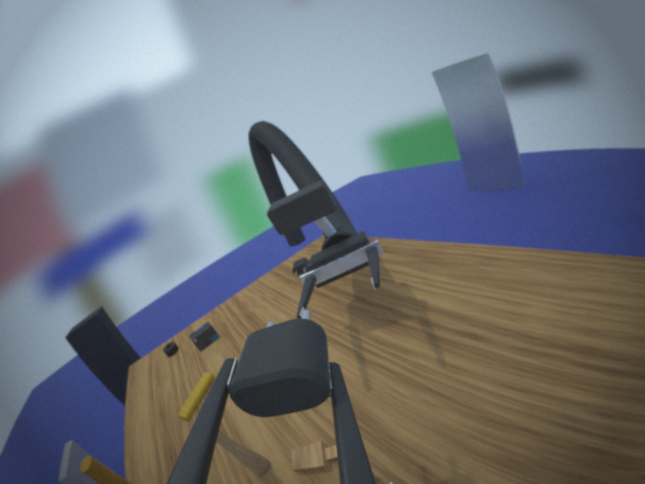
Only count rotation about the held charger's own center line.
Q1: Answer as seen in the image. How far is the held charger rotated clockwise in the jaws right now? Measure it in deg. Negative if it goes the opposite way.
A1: -25

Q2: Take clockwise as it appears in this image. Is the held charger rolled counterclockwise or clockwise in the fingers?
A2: Counterclockwise

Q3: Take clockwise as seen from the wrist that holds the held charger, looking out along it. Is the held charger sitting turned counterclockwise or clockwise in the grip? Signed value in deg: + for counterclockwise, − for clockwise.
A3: +25
